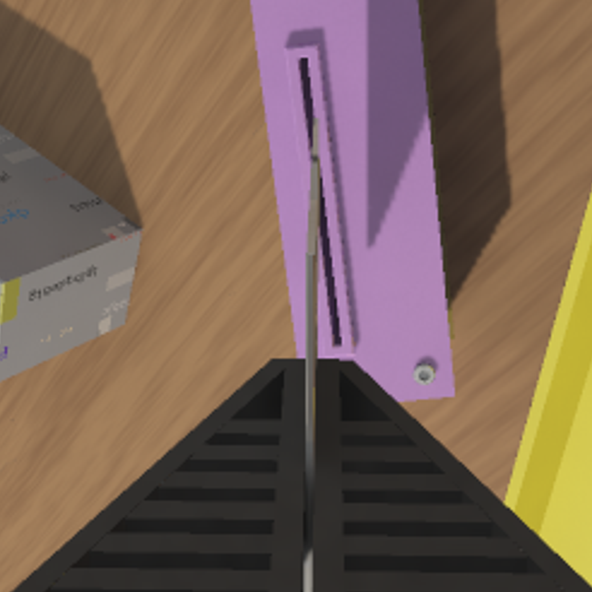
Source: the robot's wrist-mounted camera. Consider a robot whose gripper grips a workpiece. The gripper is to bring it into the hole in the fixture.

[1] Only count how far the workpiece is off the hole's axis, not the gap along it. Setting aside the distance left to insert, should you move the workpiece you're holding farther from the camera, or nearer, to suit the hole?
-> Nearer
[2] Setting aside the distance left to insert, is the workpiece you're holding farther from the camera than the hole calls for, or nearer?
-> Farther
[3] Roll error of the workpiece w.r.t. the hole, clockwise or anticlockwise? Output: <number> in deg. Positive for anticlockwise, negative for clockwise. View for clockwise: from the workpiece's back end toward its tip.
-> -7
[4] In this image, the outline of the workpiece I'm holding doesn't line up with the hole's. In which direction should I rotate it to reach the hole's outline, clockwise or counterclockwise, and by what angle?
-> Counterclockwise, 7°.
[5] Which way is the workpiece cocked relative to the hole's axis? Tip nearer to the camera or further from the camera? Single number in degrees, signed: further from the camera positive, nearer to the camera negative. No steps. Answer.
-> 2
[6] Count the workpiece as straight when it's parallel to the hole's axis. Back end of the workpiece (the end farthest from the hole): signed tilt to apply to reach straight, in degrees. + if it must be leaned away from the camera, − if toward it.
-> 2°
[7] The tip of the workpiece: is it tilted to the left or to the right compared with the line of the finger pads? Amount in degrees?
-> 0°
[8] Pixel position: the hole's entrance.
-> (321, 207)
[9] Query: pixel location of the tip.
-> (315, 274)
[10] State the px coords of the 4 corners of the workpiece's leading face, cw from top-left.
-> (313, 125), (319, 125), (317, 414), (312, 414)
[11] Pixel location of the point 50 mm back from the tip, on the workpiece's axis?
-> (312, 380)
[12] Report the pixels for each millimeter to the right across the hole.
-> 5.5
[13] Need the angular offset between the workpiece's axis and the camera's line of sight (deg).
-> 16°
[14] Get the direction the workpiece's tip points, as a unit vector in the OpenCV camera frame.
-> [0.02, -0.25, 0.97]
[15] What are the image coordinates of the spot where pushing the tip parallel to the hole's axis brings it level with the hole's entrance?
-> (317, 244)
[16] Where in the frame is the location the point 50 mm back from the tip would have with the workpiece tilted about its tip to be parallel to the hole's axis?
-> (307, 394)
